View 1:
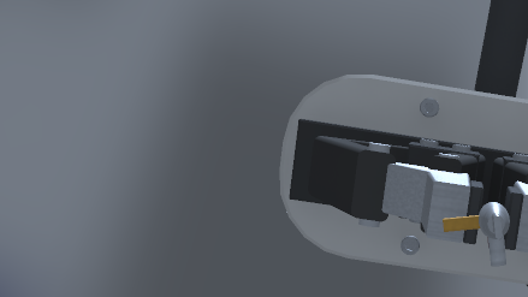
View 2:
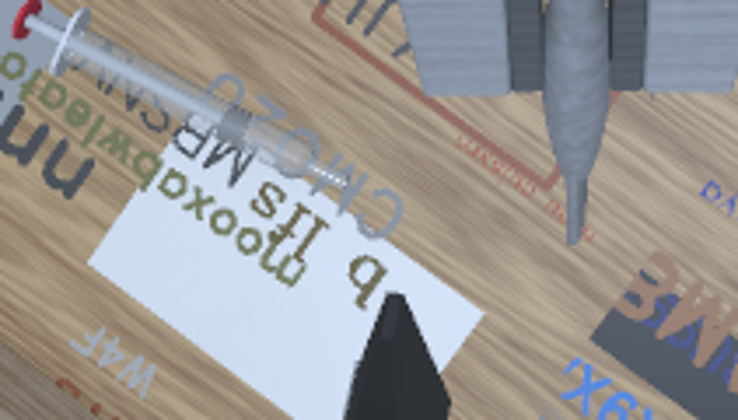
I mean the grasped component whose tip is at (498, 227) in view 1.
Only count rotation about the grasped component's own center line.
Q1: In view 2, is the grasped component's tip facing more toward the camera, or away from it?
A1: away
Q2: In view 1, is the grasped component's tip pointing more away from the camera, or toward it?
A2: toward
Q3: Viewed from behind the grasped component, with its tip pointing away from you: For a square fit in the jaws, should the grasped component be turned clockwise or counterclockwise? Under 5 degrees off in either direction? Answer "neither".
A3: counterclockwise
